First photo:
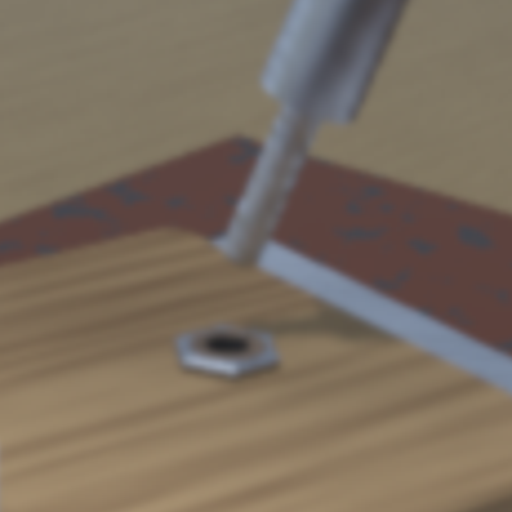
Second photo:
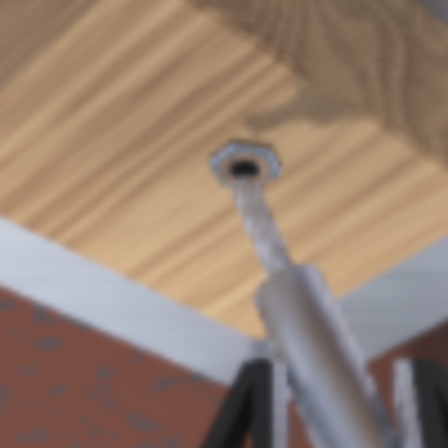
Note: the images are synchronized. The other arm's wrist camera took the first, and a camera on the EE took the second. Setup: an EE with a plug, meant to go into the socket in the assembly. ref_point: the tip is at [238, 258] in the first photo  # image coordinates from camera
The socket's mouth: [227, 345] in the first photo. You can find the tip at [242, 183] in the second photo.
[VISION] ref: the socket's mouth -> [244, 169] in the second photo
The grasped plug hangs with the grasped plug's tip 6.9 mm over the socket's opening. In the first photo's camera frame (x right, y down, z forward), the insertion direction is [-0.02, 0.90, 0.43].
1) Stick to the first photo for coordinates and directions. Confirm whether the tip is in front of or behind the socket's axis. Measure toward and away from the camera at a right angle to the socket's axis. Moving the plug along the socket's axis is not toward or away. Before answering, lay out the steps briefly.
The first photo: tip at [238, 258], socket at [227, 345]
The second photo: tip at [242, 183], socket at [244, 169]
Let g be the gap along the axis, d the offset away from the first photo's camera, and s the offset to the right in the first photo
s ≈ 0.7 mm
In the first photo it looks 8.5 mm out along the axis: 0.92 g + 0.4 d = 8.5
In the second photo it looks 1.9 mm out along the axis: 0.78 g - 0.62 d - 0.11 s = 1.9
Solving: g = 6.9 mm, d = 5.5 mm
Final answer: Behind
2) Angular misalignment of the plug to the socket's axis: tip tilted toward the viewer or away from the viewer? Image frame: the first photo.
Away
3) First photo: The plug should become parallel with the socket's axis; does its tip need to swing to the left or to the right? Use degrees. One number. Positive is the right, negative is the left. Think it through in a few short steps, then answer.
Tip at [238, 258]
20 mm back along its center line: [317, 78]
If it were straight, that would be at [246, 60]
The difference has a component of 71.0 px to the right
At about 10.67 px/mm, that's 71.0 / 10.67 = 6.7 mm
Its back end leans asin(6.7 / 20) = 20° that way, so its tip points to the left
Final answer: 20
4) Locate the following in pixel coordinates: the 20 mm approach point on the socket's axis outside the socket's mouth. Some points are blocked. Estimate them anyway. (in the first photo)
[235, 148]
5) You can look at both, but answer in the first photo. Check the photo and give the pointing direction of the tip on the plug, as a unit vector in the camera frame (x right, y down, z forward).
[-0.35, 0.81, 0.47]
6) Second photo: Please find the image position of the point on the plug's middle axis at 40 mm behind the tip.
[351, 431]
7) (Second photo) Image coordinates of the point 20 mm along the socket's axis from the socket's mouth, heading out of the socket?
[243, 286]
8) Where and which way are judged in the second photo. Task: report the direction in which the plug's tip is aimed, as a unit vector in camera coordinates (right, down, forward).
[-0.34, -0.81, 0.47]
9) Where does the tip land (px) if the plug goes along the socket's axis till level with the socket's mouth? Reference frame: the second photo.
[243, 144]
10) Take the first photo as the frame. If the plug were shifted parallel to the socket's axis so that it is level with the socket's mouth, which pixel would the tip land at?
[235, 323]
